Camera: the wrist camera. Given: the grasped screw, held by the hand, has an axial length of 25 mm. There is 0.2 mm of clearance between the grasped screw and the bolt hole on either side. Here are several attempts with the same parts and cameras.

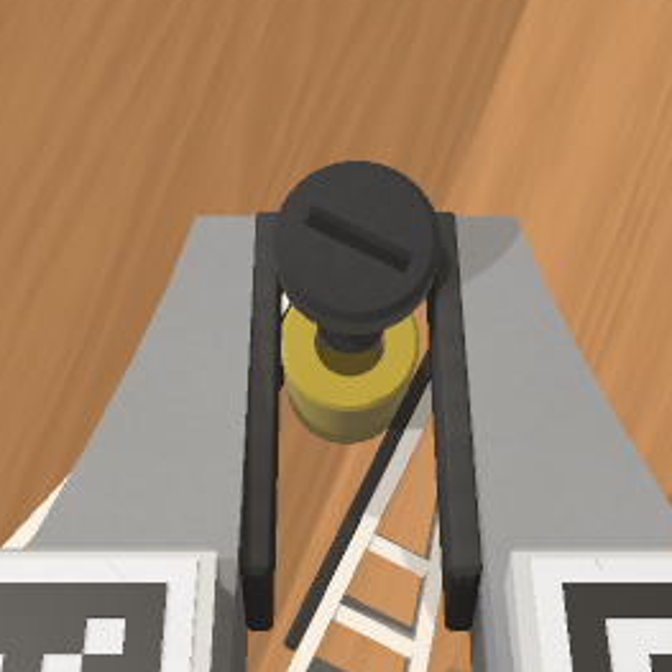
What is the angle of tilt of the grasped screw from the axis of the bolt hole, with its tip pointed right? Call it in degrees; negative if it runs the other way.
0
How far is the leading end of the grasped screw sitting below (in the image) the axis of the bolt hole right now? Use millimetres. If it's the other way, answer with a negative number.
0.0
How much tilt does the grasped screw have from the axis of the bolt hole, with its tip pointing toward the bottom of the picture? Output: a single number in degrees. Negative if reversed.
0
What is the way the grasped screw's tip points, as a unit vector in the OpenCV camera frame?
[0.00, 0.22, 0.97]

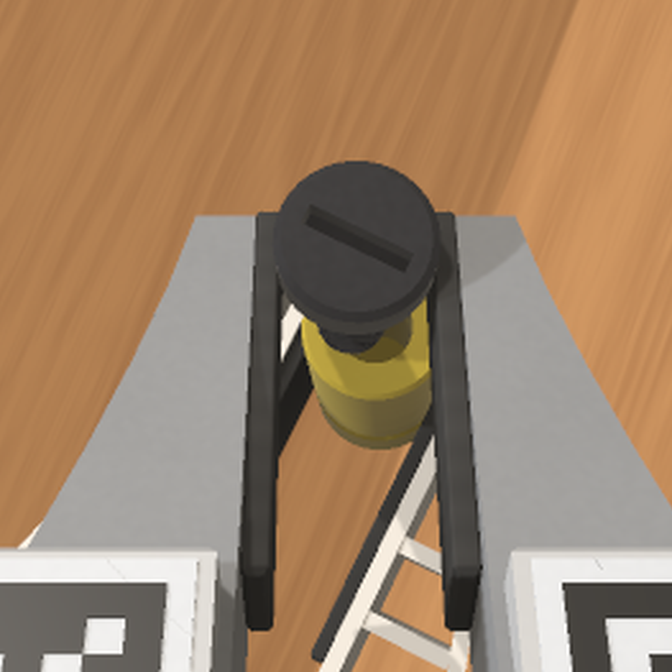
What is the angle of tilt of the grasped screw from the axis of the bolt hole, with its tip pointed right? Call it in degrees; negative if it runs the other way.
-3
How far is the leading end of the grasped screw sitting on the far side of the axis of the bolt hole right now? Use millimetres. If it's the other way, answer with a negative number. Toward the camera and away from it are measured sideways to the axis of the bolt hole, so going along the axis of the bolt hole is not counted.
0.4
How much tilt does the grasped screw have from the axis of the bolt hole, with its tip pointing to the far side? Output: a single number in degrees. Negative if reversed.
4
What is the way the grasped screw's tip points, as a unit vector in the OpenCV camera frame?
[0.00, 0.22, 0.97]

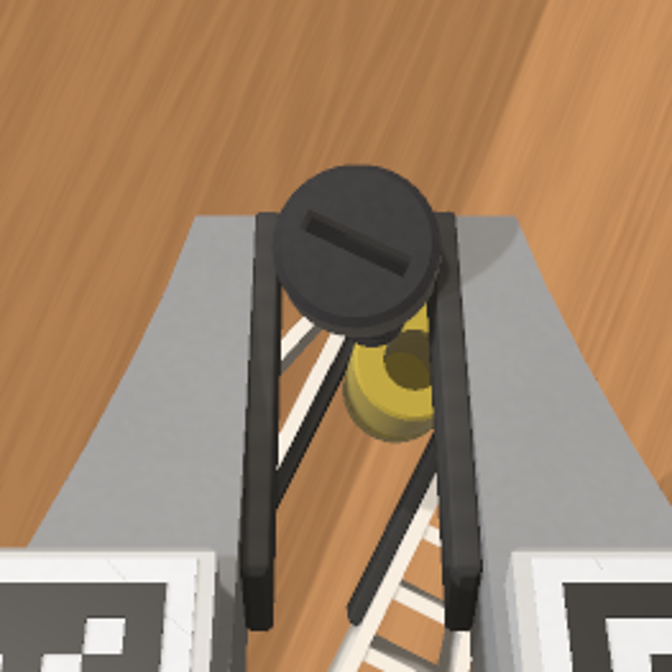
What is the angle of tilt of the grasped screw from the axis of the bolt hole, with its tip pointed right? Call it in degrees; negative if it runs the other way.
7
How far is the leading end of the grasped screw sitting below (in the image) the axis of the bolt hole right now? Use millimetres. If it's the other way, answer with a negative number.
0.6
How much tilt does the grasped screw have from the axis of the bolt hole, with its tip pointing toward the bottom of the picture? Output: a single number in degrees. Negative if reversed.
0
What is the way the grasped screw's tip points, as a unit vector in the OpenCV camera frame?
[0.07, 0.19, 0.98]

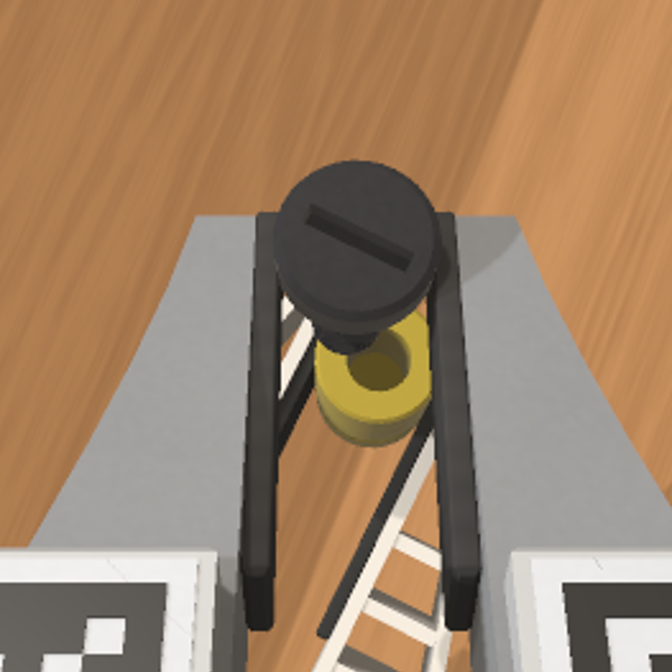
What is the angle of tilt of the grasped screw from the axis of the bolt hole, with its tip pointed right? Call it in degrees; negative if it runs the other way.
-1
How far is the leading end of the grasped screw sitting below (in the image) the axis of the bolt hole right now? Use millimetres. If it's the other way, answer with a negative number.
0.3
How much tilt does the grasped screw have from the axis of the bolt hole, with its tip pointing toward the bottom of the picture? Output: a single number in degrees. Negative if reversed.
2
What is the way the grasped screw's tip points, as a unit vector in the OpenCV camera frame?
[-0.02, 0.23, 0.97]

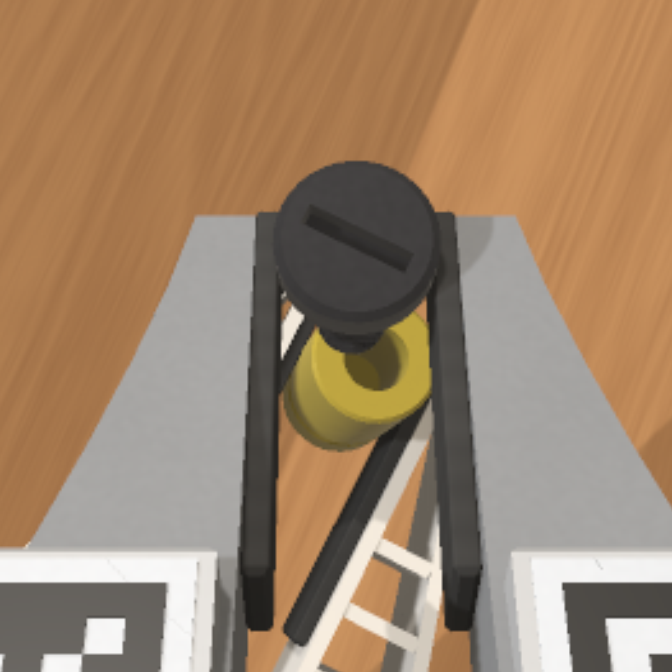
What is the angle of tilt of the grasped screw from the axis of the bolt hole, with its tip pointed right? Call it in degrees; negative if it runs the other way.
9
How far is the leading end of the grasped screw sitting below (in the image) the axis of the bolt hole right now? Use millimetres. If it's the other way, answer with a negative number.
0.2
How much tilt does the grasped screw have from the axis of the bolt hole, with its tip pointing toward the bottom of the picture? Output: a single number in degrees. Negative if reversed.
0
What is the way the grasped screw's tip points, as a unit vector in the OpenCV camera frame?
[0.00, 0.22, 0.97]

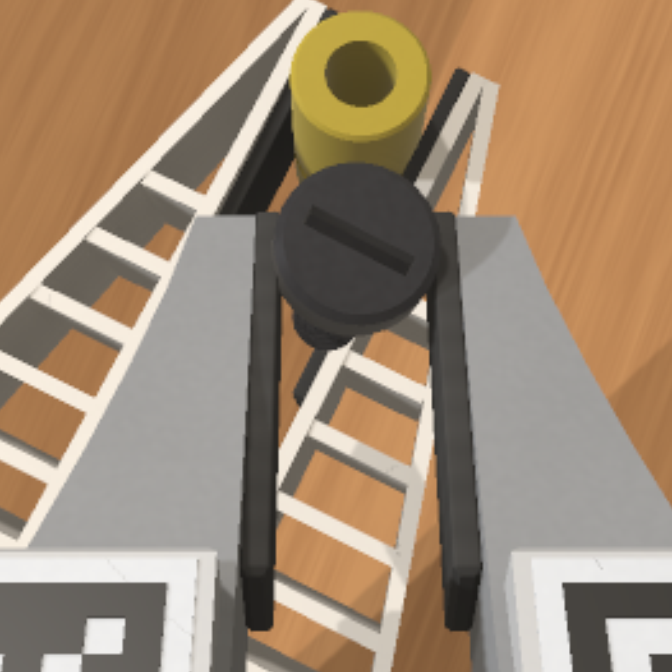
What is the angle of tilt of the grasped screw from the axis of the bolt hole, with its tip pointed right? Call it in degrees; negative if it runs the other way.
-5
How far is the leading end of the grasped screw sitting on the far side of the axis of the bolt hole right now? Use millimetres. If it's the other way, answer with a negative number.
-22.8
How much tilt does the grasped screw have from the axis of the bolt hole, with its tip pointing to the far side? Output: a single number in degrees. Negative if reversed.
2
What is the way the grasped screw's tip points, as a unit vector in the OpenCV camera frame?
[-0.09, 0.21, 0.97]
